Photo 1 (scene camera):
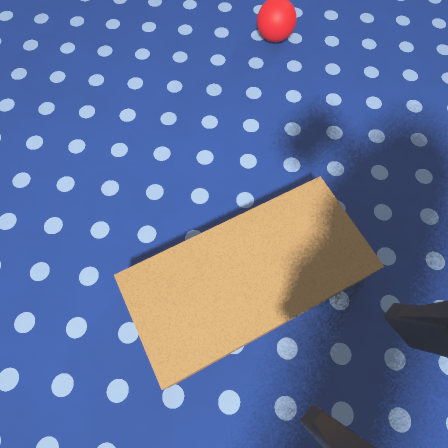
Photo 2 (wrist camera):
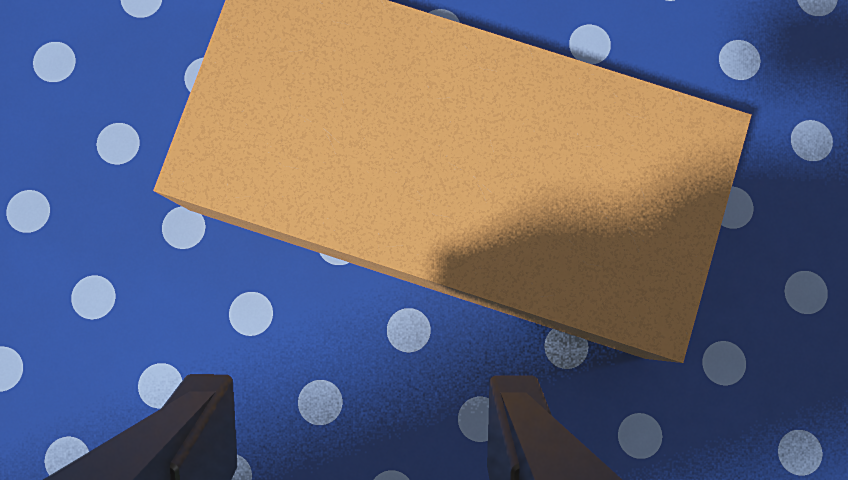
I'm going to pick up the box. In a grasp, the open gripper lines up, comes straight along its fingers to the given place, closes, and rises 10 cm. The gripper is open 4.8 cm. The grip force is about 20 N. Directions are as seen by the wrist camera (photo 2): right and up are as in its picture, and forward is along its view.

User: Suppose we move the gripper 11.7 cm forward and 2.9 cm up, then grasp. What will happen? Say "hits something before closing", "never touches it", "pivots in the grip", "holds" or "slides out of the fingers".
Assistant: hits something before closing

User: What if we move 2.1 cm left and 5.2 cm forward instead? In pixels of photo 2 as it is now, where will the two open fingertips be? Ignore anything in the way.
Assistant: [206, 372] and [389, 373]

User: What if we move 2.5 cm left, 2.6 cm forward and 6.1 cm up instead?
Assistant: [157, 122] and [369, 124]

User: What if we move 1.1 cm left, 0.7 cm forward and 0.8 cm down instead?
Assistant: [191, 455] and [431, 456]

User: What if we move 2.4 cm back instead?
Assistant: [198, 460] and [502, 461]

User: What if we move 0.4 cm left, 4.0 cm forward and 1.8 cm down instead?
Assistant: [260, 453] and [456, 454]

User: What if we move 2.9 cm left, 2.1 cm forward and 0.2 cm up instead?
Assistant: [129, 389] and [349, 390]

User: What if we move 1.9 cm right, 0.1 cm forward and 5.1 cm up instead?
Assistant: [337, 152] and [587, 154]
